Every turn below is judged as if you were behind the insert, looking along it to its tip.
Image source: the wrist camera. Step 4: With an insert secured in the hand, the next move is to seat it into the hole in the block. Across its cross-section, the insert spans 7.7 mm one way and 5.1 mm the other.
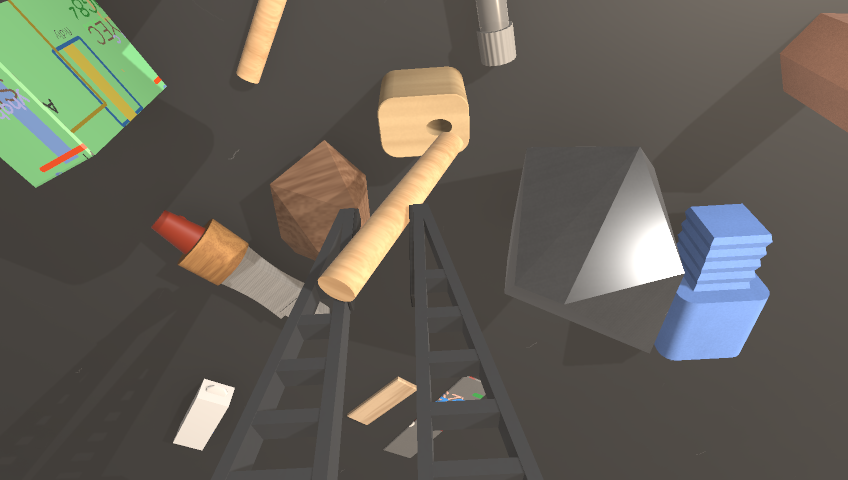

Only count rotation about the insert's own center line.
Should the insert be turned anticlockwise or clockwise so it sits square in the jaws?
Anticlockwise
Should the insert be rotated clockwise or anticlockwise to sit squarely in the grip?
Anticlockwise
